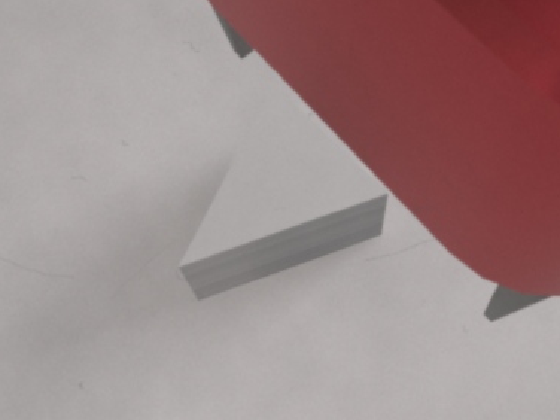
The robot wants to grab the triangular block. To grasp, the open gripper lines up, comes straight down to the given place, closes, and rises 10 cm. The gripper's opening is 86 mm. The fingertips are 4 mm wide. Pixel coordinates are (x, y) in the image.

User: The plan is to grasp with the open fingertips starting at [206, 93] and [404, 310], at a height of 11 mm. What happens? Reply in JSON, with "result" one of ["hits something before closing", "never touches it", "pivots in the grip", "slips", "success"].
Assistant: {"result": "success"}
